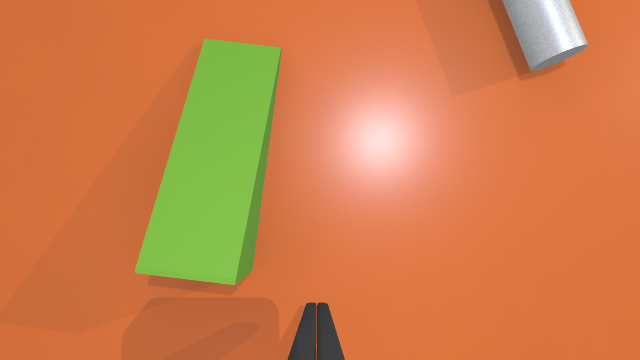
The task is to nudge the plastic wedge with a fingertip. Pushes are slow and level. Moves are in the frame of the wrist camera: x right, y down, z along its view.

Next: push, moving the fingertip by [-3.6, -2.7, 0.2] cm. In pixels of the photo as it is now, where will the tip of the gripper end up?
[227, 237]

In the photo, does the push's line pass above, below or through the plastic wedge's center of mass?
Below it

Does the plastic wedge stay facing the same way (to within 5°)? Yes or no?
No
